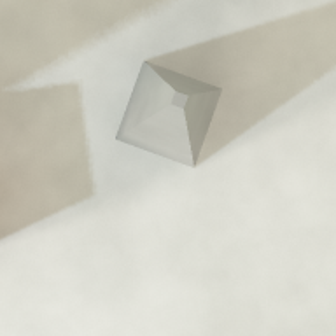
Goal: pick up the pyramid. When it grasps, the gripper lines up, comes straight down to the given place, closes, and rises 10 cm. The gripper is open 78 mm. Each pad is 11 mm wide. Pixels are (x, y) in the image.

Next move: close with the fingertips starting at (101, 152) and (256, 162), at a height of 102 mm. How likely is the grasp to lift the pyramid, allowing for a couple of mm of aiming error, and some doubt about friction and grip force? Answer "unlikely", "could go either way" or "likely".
unlikely
